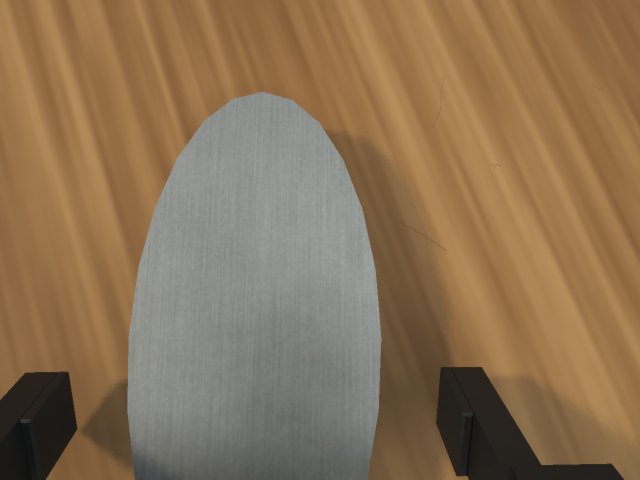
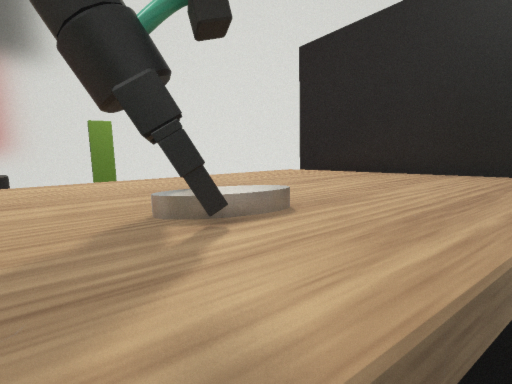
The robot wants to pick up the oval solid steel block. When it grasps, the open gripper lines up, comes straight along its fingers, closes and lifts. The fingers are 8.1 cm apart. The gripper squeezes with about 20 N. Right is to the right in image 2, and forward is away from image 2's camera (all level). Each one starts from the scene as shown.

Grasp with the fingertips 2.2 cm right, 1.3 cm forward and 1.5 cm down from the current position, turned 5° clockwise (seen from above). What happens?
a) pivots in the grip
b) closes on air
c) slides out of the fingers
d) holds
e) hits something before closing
e

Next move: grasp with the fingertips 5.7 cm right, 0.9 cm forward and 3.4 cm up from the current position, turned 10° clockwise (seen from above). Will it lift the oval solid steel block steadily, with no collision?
No.

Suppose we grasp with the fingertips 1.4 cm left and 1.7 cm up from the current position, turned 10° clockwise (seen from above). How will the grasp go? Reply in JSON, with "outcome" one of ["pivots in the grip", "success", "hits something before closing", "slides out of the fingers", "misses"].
{"outcome": "misses"}
